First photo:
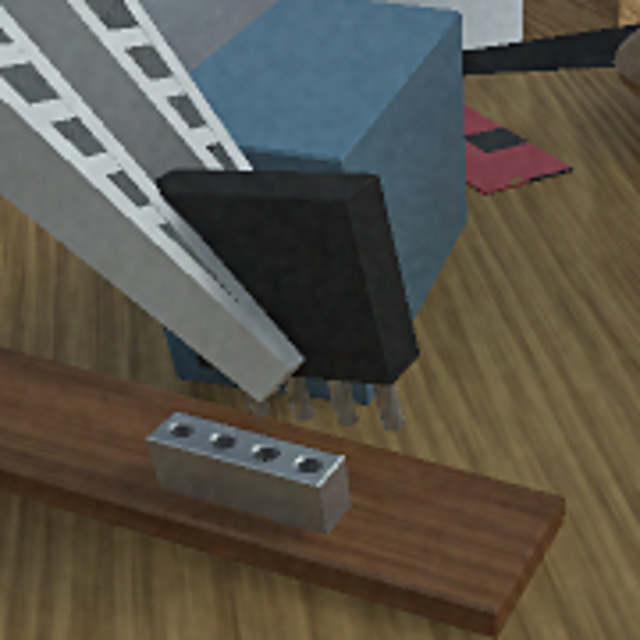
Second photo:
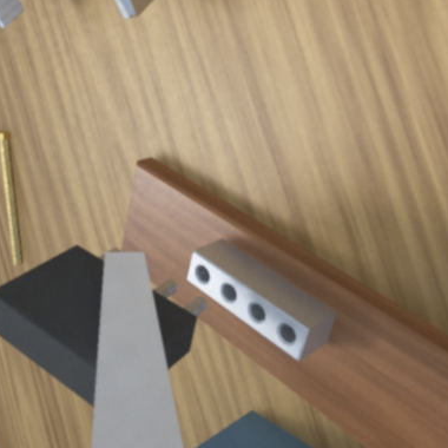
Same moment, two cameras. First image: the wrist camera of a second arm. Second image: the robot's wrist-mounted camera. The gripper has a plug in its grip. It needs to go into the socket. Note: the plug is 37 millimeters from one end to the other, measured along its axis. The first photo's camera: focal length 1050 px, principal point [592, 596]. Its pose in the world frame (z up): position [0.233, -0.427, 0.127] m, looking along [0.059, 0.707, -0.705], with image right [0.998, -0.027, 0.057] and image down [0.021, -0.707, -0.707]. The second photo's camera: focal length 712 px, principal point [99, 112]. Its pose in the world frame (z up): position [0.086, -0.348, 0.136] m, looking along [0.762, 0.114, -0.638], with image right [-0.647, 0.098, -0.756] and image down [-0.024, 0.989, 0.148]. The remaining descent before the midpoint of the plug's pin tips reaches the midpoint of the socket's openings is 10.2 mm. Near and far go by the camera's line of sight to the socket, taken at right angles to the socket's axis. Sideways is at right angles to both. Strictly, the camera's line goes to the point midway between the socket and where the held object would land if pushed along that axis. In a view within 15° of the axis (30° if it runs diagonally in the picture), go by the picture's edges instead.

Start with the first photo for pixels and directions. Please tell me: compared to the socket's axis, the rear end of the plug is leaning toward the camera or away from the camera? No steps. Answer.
away
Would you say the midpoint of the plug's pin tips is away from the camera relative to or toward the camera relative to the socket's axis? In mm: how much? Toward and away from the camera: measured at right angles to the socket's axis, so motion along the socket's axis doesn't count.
toward, 10 mm
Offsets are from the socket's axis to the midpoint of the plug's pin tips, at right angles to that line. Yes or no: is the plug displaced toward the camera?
Yes
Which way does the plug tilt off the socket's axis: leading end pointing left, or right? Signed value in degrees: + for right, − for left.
7
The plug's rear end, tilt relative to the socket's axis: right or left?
left
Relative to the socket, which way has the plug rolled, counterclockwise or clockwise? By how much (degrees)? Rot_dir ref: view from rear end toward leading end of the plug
0°
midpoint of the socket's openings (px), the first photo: [244, 446]
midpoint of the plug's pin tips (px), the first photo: [326, 418]
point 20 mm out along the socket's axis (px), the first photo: [221, 340]
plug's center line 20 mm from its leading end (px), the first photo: [289, 299]
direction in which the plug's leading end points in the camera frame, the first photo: [0.10, 0.75, 0.65]
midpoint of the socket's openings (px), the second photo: [242, 303]
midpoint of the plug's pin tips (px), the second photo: [157, 277]
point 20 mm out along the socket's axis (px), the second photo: [180, 334]
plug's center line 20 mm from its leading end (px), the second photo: [101, 315]
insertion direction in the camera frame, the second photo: [0.76, -0.15, 0.64]
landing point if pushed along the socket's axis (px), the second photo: [187, 264]
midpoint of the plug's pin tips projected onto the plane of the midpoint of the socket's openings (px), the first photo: [334, 470]
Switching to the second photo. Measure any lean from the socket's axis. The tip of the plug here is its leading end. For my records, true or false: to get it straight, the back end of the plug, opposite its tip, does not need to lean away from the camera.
False
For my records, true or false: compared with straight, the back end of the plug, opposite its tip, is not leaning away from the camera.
True
